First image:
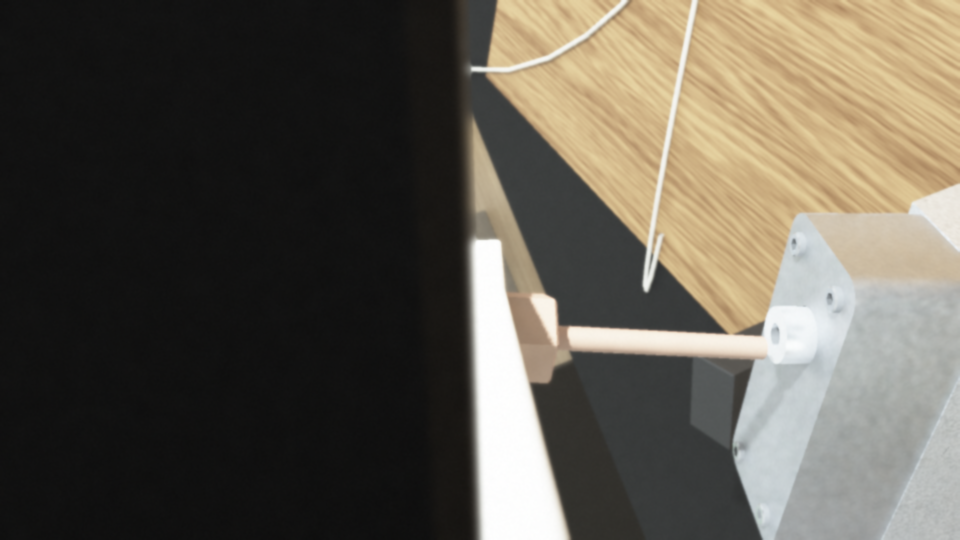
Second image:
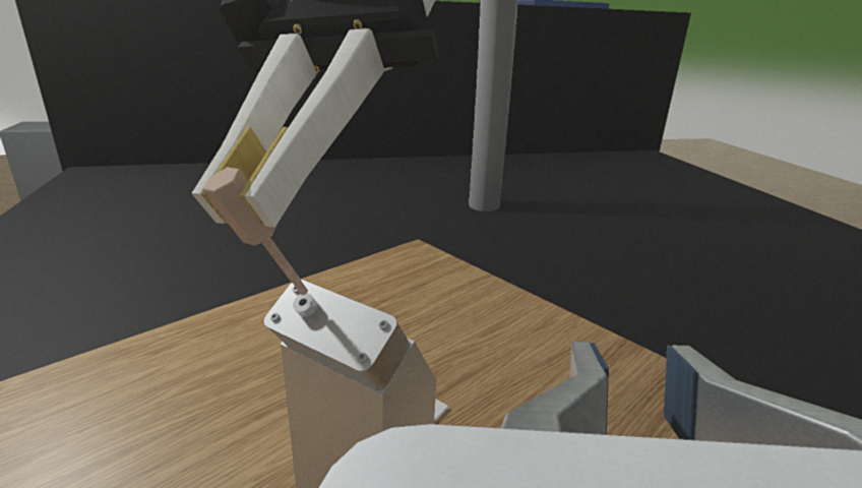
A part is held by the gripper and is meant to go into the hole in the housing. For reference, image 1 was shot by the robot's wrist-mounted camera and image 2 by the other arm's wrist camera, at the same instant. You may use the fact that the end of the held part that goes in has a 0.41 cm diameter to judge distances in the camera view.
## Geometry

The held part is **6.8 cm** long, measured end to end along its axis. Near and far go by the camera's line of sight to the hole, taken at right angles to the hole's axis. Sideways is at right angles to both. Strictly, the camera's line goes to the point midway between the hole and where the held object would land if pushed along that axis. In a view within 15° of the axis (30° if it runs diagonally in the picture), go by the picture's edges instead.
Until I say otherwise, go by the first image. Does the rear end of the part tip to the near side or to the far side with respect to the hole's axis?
near side

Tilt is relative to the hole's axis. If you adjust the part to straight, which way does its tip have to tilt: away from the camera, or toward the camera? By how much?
Toward the camera, 8 degrees

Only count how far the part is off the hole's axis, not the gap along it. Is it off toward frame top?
No

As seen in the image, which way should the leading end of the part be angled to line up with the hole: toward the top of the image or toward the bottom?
top

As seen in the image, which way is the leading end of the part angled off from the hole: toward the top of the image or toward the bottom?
bottom

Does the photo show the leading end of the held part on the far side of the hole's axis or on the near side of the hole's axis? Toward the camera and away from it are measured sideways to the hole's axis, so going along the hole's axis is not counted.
near side

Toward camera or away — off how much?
2.7 mm toward the camera.
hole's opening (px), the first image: (775, 335)
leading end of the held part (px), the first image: (762, 348)
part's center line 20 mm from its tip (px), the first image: (653, 342)
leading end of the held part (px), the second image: (304, 292)
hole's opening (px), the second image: (302, 302)
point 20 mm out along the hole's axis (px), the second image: (282, 278)
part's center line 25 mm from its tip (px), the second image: (277, 255)
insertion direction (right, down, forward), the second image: [0.25, 0.61, 0.75]
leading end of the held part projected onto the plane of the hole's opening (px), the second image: (307, 295)
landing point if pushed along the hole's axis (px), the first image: (781, 348)

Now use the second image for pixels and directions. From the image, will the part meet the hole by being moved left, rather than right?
Yes

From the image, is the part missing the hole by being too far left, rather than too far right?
No
